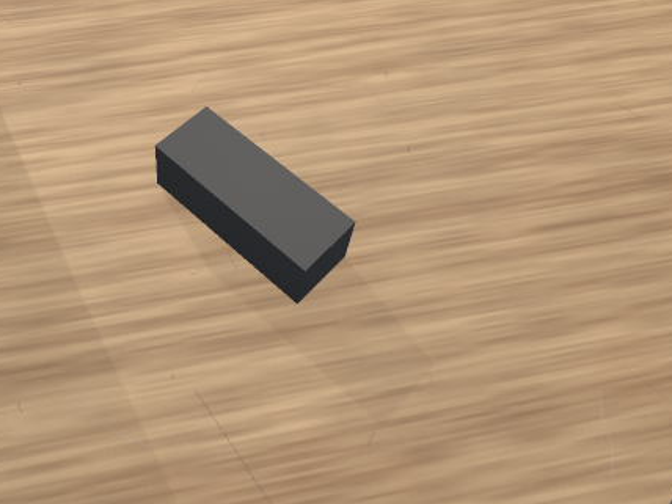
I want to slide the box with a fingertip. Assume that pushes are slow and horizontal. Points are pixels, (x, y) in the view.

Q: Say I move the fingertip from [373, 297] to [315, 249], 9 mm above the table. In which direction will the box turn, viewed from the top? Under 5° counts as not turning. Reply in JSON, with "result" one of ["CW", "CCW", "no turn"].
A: {"result": "no turn"}
